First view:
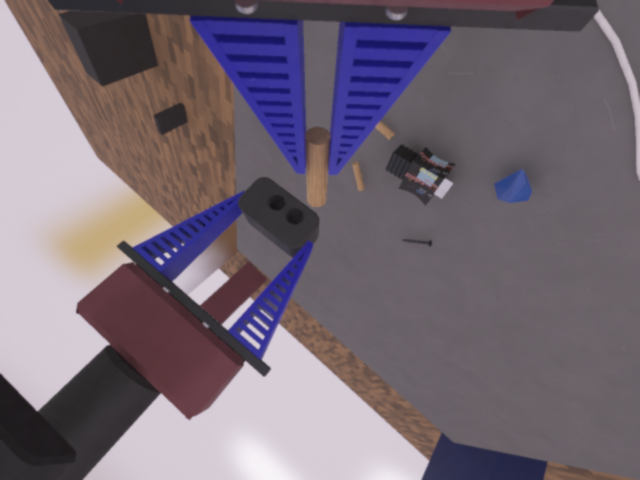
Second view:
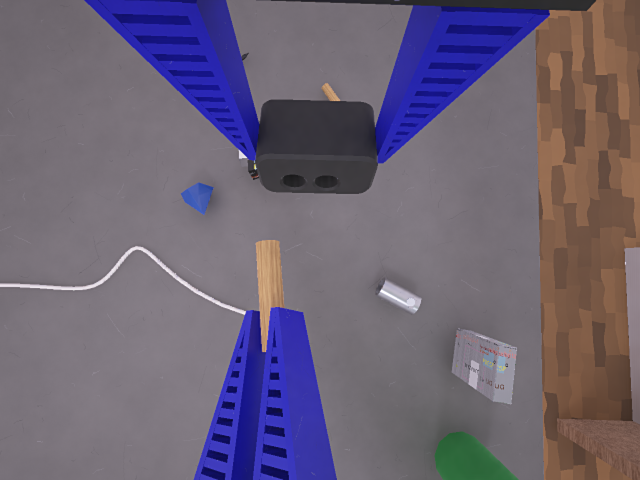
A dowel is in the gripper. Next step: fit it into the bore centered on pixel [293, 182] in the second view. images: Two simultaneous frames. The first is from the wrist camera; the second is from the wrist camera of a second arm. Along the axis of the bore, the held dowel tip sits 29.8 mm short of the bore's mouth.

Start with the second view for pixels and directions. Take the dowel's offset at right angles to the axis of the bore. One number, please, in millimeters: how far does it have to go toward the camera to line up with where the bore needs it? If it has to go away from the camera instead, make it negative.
+10 mm
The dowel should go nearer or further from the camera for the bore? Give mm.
Nearer, 10 mm.
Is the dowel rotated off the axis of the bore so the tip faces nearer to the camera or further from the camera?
nearer
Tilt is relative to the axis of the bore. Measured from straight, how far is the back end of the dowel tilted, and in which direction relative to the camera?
7.8°, away from the camera
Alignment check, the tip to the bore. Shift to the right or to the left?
right
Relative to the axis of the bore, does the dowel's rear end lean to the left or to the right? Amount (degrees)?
right, 8.2 deg
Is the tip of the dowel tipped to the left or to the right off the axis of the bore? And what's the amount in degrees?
left, 8.2 deg
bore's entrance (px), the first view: (294, 215)
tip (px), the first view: (316, 199)
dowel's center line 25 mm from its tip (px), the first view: (317, 172)
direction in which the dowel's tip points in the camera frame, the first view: [-0.02, 0.46, 0.89]
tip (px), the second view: (267, 242)
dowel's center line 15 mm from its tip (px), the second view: (269, 272)
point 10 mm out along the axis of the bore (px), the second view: (292, 199)
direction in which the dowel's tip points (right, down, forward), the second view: [-0.11, -0.97, 0.23]
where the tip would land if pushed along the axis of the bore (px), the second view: (272, 191)
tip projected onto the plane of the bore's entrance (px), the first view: (316, 216)
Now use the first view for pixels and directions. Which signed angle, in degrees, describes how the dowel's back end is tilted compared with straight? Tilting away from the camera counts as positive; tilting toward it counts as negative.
+11.3°
